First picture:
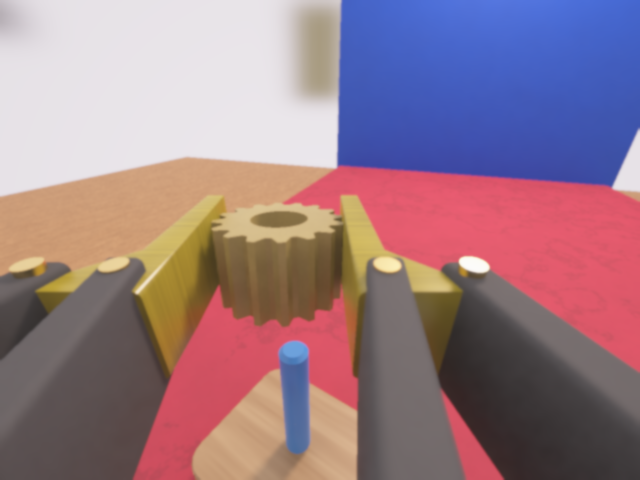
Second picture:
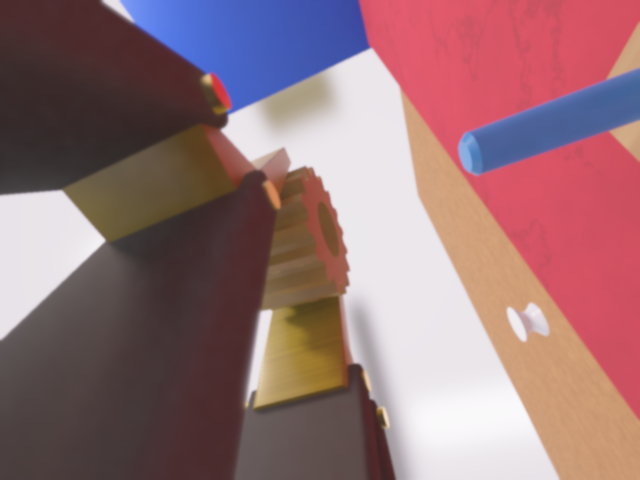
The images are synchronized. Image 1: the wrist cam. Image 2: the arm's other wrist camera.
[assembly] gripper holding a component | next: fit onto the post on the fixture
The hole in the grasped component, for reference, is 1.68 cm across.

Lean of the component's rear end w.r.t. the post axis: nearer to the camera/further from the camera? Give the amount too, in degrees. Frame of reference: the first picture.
4° further

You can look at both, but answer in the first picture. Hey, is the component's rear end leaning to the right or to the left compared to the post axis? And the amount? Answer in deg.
1° right

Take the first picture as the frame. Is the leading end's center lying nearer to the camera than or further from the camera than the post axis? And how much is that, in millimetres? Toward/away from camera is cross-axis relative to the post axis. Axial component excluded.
16.9 mm nearer

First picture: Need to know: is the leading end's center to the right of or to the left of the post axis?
Left

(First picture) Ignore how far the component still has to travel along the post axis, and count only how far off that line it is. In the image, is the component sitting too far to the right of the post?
No
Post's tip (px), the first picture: (293, 349)
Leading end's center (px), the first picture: (282, 289)
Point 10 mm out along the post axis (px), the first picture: (292, 331)
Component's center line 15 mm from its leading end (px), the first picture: (280, 246)
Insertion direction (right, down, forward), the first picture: [0.00, 0.90, 0.43]
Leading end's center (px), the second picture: (329, 229)
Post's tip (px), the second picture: (465, 156)
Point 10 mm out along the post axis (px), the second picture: (431, 168)
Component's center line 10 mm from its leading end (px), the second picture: (297, 238)
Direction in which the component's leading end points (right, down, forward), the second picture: [0.92, -0.27, -0.28]
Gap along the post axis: 44.3 mm
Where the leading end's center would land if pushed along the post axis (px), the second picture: (492, 173)
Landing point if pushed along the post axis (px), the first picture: (288, 383)
